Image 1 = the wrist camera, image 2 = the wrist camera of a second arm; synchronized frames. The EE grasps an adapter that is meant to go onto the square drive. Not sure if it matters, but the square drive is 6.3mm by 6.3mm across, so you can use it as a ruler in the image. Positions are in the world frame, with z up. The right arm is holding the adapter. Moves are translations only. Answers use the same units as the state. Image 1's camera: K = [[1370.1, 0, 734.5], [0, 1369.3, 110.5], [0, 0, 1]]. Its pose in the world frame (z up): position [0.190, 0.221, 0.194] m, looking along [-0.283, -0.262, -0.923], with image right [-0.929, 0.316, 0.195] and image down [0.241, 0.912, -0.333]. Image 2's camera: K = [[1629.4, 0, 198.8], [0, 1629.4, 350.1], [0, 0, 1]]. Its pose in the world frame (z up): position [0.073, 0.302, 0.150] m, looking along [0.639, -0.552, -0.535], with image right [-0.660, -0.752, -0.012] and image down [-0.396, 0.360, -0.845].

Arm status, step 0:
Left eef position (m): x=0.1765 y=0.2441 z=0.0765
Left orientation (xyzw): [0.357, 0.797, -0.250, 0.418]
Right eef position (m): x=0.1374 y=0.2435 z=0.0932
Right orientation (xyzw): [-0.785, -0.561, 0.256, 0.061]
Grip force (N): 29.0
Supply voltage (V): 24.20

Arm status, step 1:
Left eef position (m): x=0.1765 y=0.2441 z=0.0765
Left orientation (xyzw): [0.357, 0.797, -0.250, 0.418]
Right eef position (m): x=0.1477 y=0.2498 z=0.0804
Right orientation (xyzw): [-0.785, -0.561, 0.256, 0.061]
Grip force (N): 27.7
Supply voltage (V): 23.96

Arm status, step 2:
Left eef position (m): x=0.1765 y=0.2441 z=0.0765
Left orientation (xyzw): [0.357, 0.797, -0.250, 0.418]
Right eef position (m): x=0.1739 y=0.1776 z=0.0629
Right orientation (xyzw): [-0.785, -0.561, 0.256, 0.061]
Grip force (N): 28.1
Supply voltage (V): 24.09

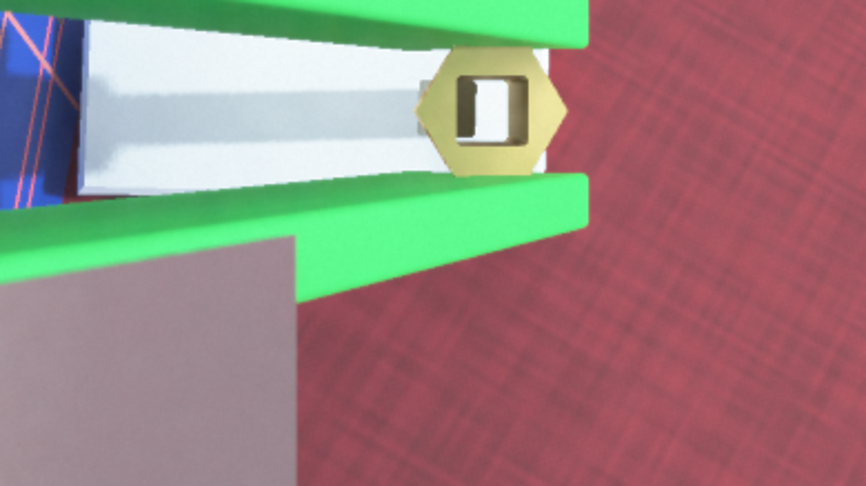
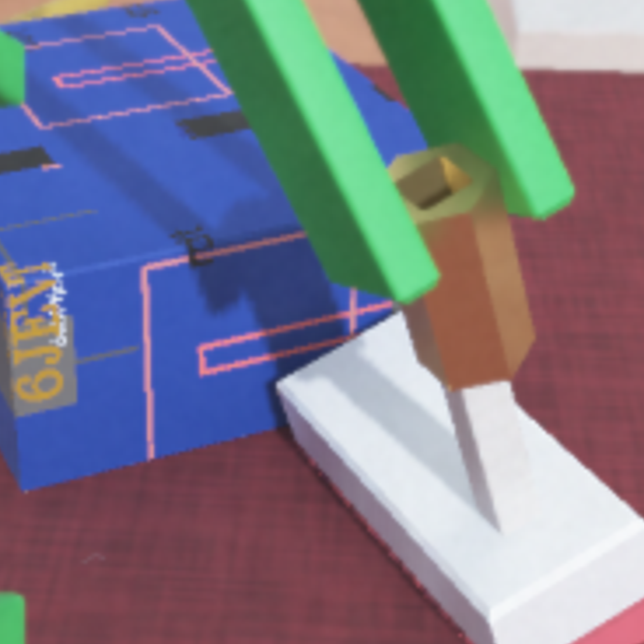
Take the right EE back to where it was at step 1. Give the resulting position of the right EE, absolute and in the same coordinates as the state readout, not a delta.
x=0.1477 y=0.2498 z=0.0804
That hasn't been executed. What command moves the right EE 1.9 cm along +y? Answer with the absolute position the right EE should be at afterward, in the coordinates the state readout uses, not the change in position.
x=0.1739 y=0.1966 z=0.0629
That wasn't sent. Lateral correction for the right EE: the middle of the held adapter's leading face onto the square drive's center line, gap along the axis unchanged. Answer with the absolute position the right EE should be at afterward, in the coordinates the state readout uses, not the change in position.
x=0.1770 y=0.1765 z=0.0630
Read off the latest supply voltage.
24.09 V
